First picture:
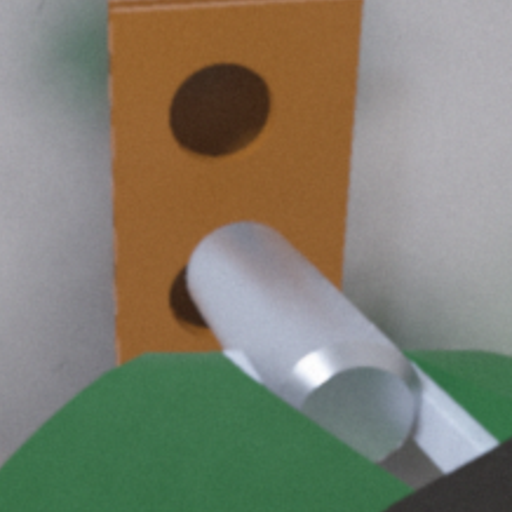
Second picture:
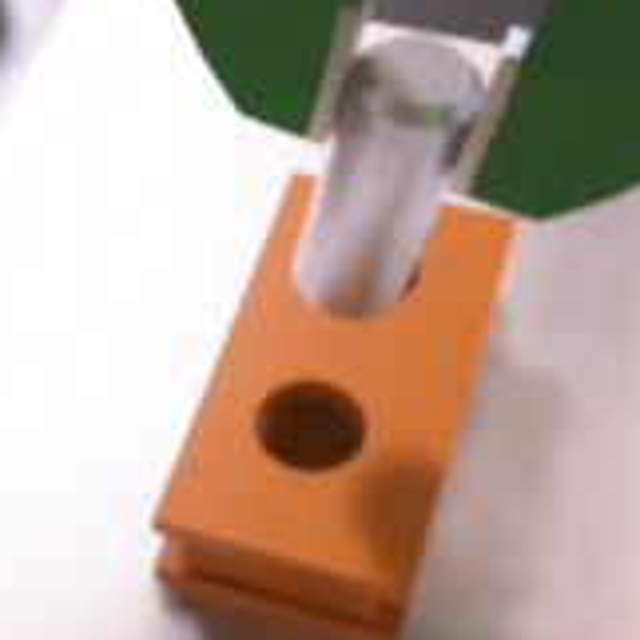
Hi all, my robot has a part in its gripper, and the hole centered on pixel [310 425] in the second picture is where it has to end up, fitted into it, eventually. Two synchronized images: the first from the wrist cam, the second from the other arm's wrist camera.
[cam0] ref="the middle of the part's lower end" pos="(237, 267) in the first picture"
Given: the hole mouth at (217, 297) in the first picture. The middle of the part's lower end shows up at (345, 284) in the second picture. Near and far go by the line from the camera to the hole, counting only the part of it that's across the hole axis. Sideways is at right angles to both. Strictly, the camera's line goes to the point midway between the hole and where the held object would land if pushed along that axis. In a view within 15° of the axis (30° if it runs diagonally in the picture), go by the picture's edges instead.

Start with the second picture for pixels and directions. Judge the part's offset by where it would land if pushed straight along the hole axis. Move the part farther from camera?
No
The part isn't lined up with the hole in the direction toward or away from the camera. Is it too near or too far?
Too far
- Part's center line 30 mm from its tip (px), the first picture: (324, 377)
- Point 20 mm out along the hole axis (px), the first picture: (238, 361)
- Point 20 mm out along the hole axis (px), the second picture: (321, 335)
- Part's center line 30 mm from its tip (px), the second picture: (404, 119)
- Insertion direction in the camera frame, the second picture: [0.09, 0.55, 0.83]
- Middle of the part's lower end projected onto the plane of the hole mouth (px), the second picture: (335, 356)
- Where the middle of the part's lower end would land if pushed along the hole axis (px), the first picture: (219, 225)
